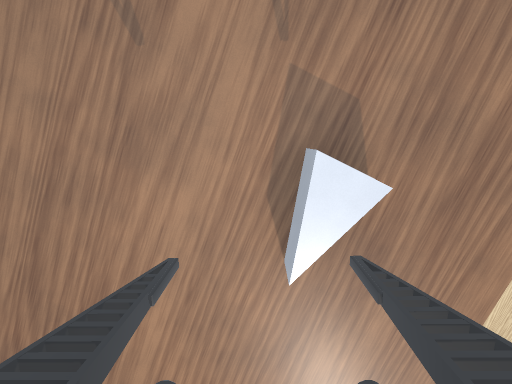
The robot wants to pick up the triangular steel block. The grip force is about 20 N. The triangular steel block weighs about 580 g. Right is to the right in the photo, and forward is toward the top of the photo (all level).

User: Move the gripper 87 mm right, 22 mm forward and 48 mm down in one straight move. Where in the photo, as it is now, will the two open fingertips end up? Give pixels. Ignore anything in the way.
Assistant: (338, 196) and (466, 193)

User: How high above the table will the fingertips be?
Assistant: 26 mm

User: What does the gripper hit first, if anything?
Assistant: The triangular steel block

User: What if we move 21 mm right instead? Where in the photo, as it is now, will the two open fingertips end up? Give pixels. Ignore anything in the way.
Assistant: (223, 262) and (395, 260)

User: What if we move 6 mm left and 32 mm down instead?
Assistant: (186, 237) and (321, 235)

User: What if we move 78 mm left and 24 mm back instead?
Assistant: (23, 305) and (183, 303)

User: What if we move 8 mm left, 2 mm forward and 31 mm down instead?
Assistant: (181, 233) and (317, 231)

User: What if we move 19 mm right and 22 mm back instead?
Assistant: (221, 305) and (387, 303)

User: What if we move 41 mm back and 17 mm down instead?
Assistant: (193, 314) and (333, 313)
